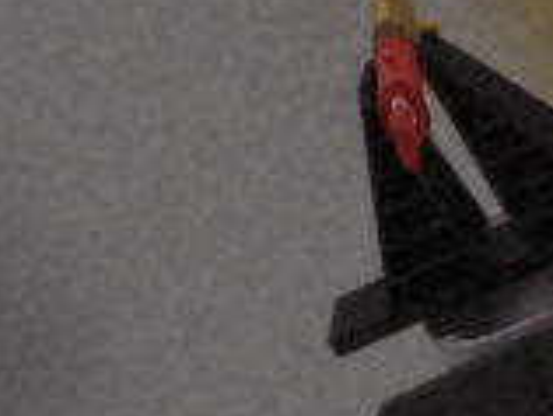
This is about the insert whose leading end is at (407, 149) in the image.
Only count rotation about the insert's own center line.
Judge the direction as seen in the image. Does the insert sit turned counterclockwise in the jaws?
no
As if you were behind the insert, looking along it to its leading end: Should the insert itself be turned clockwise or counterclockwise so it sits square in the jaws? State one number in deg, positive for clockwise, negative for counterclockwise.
13
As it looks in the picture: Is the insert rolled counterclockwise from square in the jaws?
no
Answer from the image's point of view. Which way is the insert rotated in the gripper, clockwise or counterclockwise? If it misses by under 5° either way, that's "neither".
clockwise
